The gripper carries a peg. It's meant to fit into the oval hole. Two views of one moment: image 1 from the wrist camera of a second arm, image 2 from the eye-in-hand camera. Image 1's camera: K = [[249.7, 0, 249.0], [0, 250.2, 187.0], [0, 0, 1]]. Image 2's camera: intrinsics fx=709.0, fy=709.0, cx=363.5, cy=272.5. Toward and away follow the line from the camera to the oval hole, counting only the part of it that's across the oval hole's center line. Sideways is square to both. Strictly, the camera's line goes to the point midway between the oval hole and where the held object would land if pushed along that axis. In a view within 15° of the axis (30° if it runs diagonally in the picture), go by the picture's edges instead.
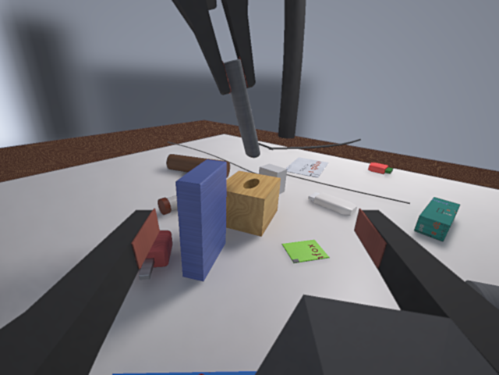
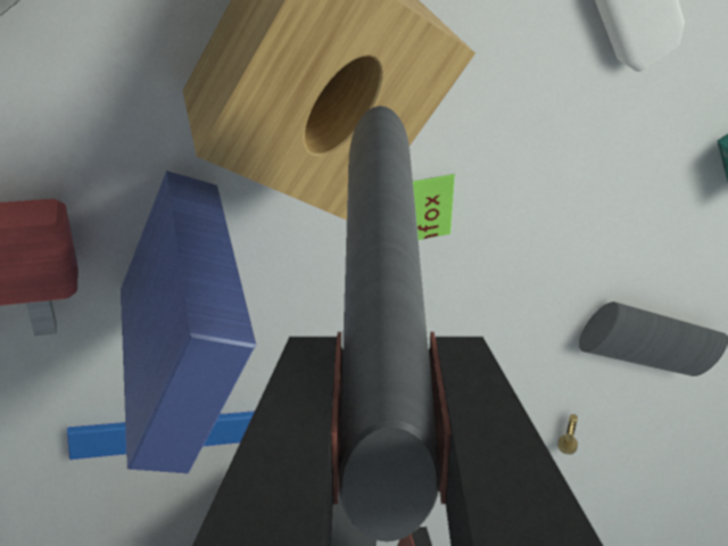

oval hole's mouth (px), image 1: [251, 183]
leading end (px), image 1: [252, 153]
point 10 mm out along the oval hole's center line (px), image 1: [251, 173]
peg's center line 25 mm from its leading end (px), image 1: [246, 126]
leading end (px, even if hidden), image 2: [379, 163]
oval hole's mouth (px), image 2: [342, 107]
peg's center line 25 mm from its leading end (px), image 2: [381, 238]
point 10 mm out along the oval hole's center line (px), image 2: [353, 126]
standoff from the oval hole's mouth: 29 mm
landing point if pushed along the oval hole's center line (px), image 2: [342, 103]
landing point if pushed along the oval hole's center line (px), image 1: [251, 182]

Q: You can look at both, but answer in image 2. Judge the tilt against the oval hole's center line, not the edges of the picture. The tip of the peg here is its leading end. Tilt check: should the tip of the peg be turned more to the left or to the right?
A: left

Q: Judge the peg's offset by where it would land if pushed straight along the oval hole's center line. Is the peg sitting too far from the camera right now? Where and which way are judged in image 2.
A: No

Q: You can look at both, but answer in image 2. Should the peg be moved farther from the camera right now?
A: Yes

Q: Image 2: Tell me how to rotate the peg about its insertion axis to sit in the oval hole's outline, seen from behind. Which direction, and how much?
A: Clockwise, 35 degrees

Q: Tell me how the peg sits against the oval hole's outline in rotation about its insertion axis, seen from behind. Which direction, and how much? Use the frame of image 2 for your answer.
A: Counterclockwise, 35 degrees

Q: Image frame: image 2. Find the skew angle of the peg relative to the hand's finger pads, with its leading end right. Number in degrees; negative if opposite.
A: 0

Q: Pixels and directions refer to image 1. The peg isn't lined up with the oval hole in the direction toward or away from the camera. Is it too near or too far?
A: Too far
